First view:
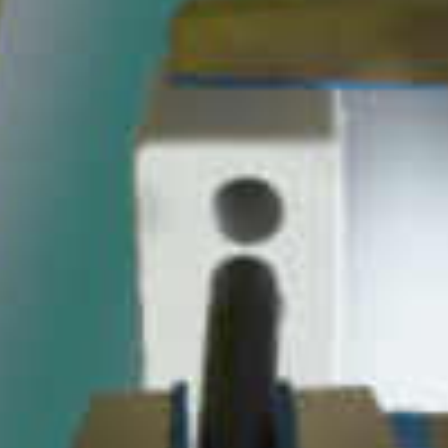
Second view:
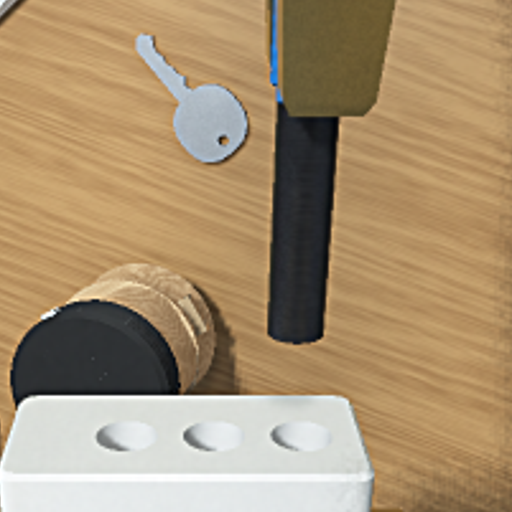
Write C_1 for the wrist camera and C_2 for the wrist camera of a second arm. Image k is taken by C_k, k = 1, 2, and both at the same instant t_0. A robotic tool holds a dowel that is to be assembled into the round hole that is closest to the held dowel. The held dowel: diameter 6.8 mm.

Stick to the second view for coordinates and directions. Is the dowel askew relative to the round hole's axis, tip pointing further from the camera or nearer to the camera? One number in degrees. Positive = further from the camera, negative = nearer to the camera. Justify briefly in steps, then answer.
If it were straight, the dowel would be seen about 67° from end-on
It's seen about 66° from end-on
Its rear end leans 67 - 66 = 1° nearer to the camera, so its tip points further from the camera
=> 1
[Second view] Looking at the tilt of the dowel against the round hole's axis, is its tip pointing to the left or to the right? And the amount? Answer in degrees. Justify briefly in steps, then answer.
Tip at [295, 332]
20 mm back along its center line: [304, 165]
If it were straight, that would be at [304, 164]
The difference has a component of 0.1 px to the right
At about 9.18 px/mm, that's 0.1 / 9.18 = 0.0 mm
Its rear end leans asin(0.0 / 20) = 0° that way
=> 0°
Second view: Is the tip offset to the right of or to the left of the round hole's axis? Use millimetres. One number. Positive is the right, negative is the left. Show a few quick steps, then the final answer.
Tip at [295, 332], round hole at [301, 435]
Gap along the axis ≈ 14.3 mm
Pushed straight in, it lands at [289, 436]
Its miss has a component of 12.3 px to the left
Scale that way ≈ 7.96 px/mm
Offset = 12.3 / 7.96 = 1.5 mm
=> -1.5
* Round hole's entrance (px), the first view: [247, 211]
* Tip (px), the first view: [243, 285]
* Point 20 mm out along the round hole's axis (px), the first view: [239, 297]
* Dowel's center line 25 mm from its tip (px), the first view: [238, 418]
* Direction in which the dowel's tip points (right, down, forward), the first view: [0.01, -0.43, 0.90]
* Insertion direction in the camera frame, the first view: [0.02, -0.43, 0.90]
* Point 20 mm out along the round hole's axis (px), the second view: [311, 286]
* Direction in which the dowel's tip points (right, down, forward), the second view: [0.00, 0.87, 0.49]
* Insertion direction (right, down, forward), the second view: [0.00, 0.88, 0.48]
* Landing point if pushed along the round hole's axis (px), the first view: [248, 225]
